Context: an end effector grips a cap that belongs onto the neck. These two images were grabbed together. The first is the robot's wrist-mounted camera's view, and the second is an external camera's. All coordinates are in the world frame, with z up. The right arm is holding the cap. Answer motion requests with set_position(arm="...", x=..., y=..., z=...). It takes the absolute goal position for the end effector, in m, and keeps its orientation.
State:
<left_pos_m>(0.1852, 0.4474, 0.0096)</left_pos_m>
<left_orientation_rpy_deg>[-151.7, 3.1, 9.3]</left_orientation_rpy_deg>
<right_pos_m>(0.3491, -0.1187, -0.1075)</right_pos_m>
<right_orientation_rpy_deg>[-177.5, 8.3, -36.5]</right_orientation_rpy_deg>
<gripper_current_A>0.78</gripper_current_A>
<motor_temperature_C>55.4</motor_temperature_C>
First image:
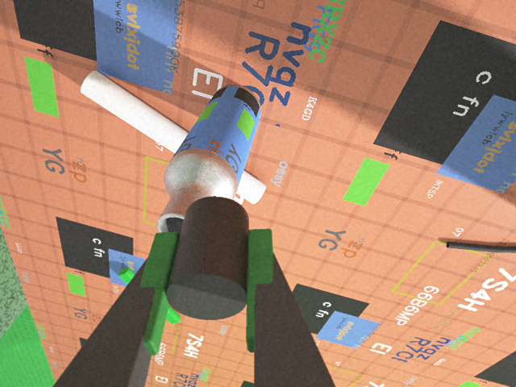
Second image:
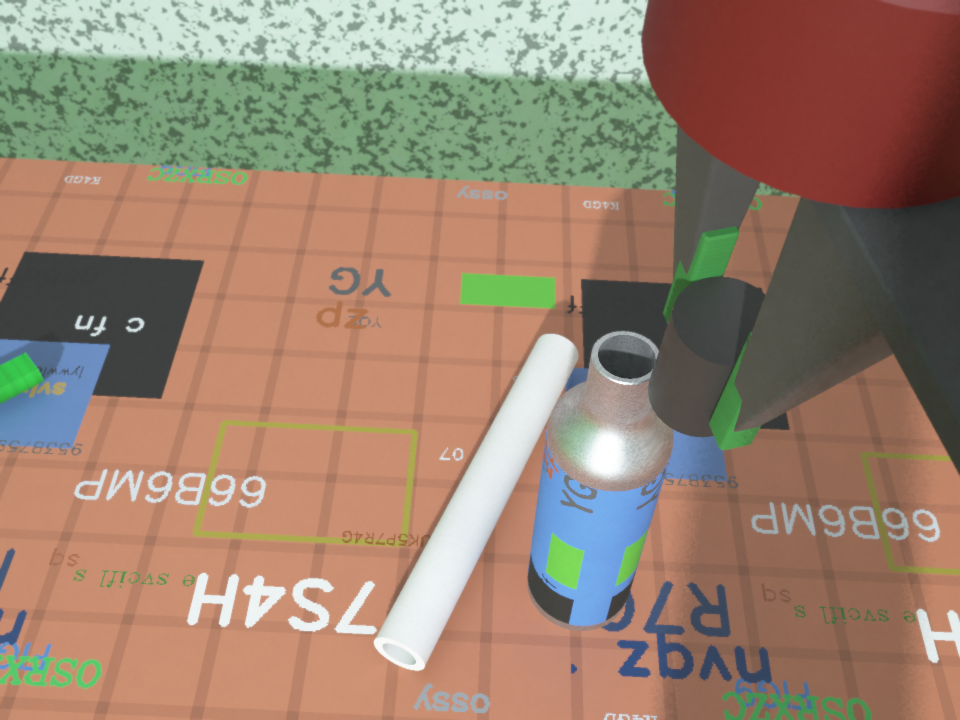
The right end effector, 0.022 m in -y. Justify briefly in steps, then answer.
Now at (0.3491, -0.1187, -0.1075)
Move by (0.0000, -0.0220, 0.0000)
x: 0.3491 + 0.0000 = 0.3491
y: -0.1187 - 0.0220 = -0.1407
z: -0.1075 + 0.0000 = -0.1075
Answer: set_position(arm="right", x=0.3491, y=-0.1407, z=-0.1075)
